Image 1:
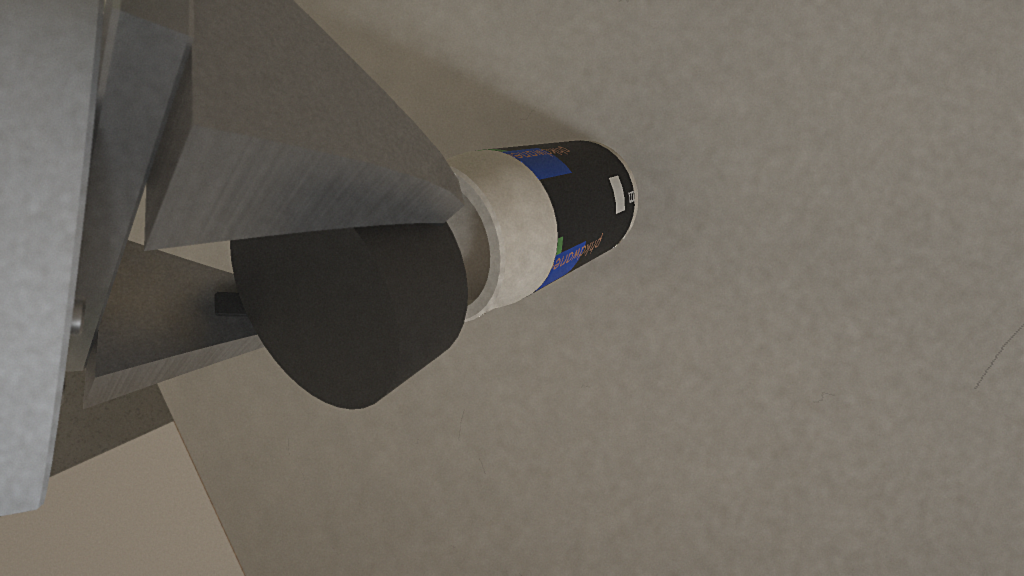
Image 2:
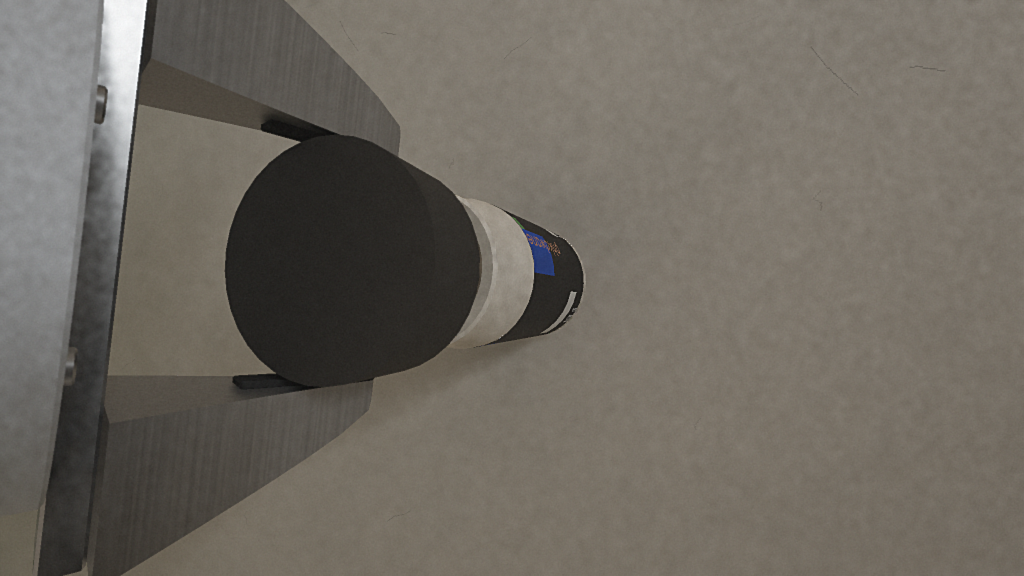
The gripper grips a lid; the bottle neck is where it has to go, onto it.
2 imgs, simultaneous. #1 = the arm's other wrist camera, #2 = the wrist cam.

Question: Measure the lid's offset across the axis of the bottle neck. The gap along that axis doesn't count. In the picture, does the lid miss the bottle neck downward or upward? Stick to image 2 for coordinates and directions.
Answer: It misses downward in the picture.
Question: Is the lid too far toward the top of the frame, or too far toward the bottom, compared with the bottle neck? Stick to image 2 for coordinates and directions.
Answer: Too far toward the bottom
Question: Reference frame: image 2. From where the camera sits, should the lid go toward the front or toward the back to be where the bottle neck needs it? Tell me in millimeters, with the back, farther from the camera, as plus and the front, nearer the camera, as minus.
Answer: +1.0 mm
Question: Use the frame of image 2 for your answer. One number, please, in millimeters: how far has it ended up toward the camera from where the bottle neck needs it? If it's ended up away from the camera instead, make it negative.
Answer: +1.0 mm
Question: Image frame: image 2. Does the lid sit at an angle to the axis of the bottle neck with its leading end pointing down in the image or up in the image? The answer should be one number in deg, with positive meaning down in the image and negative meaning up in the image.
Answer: 1.3
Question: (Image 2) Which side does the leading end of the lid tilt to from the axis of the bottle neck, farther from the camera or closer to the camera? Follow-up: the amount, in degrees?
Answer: 4.7° farther
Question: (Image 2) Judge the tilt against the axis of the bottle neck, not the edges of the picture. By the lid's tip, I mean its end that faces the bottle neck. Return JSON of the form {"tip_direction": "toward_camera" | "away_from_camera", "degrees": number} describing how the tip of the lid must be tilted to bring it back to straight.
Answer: {"tip_direction": "toward_camera", "degrees": 4.7}
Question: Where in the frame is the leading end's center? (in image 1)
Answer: (383, 268)
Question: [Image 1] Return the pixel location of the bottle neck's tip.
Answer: (435, 246)
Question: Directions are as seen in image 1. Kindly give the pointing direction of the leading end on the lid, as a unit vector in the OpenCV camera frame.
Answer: [0.50, -0.33, 0.80]
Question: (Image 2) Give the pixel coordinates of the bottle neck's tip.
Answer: (423, 268)
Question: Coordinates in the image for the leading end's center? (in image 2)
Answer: (384, 268)
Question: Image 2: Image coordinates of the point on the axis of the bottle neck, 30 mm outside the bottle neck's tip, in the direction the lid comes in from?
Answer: (346, 258)
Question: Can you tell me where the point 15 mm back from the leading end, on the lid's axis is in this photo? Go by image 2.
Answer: (344, 262)
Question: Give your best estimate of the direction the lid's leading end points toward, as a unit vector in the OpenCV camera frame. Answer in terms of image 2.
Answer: [0.31, 0.06, 0.95]
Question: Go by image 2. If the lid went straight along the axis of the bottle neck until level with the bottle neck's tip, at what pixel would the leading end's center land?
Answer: (425, 273)
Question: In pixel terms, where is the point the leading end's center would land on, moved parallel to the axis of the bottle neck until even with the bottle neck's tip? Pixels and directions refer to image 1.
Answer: (435, 251)
